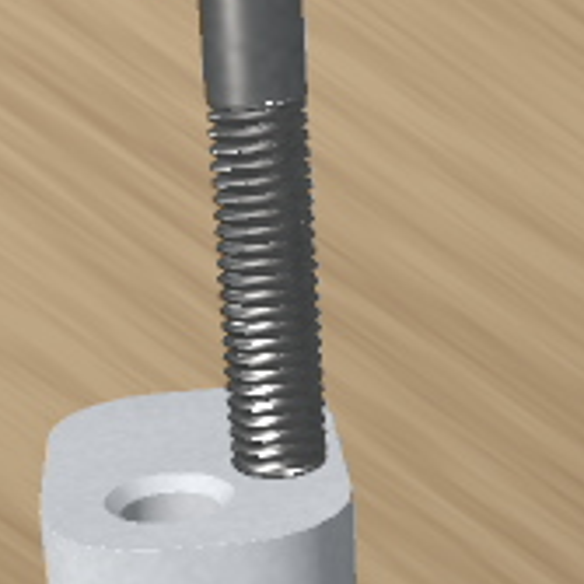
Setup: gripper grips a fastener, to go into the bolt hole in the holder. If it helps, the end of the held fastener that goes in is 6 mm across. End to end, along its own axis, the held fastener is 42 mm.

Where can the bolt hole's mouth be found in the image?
(169, 497)

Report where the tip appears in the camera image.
(279, 462)

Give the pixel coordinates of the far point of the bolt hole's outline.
(169, 478)

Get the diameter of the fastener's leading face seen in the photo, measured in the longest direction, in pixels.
95 px

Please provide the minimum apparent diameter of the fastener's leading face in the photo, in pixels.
34 px

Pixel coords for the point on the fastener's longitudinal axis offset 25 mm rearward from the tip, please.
(253, 48)

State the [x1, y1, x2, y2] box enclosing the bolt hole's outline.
[119, 478, 219, 517]

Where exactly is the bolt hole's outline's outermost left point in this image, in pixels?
(118, 501)

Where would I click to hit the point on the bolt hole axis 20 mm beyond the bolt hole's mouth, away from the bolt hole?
(142, 181)

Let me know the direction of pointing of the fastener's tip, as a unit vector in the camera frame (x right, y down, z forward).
[0.08, 0.93, 0.36]

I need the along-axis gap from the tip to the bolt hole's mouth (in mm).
2 mm

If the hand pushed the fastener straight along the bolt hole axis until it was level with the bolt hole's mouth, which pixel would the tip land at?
(281, 499)

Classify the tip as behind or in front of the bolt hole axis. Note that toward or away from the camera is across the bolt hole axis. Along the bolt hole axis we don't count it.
in front

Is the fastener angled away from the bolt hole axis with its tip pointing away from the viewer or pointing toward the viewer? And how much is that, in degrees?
0 degrees

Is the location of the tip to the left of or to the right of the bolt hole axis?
right

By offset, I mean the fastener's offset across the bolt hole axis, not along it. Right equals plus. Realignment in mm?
-7 mm
